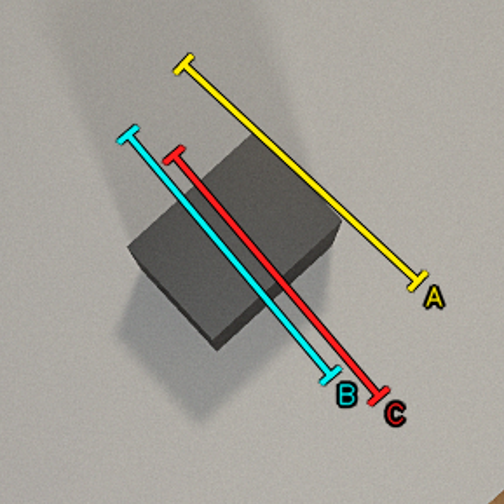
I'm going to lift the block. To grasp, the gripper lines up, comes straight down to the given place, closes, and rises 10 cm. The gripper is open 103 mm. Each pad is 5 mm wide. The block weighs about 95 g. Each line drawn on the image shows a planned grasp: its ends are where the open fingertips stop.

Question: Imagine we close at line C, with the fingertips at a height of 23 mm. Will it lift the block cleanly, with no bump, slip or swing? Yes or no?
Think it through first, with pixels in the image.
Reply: Open fingertips: [173, 155] and [378, 396]
Way in: clear.
The fingers overlap it by 28 mm from their tips.
Width at the pads: 38 mm
Once gripped, the pads press on it head-on.
Weight: about 95 g
Center of mass: [235, 246], 4 mm horizontally from the middle of where it's gripped
The pads can hold that.
Answer: Yes
